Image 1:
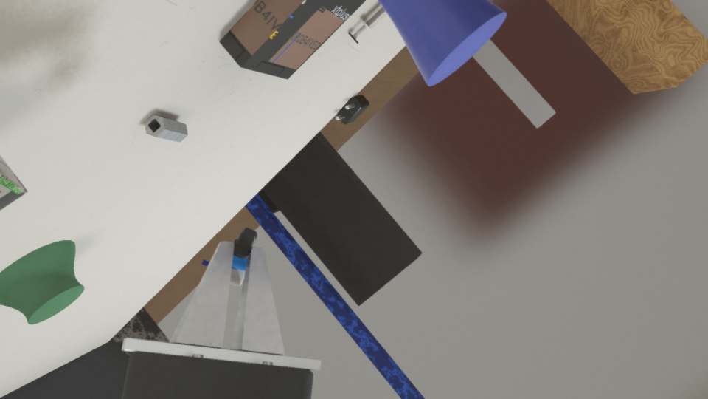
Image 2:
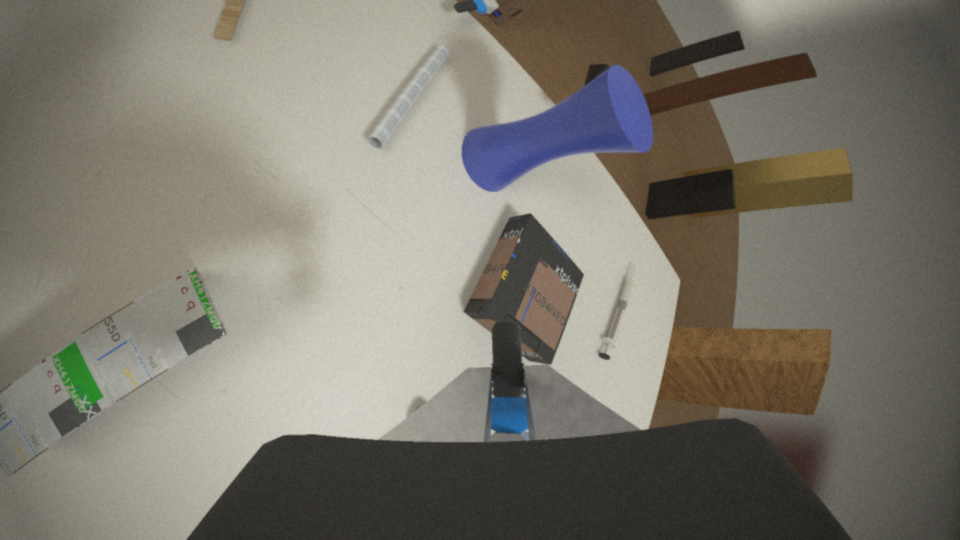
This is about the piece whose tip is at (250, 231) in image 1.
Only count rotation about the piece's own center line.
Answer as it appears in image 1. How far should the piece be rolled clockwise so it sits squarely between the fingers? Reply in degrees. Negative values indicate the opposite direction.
-17

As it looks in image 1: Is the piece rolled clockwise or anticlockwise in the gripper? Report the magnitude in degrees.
clockwise, 17°

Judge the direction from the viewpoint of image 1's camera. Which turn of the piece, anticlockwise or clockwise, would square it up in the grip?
anticlockwise
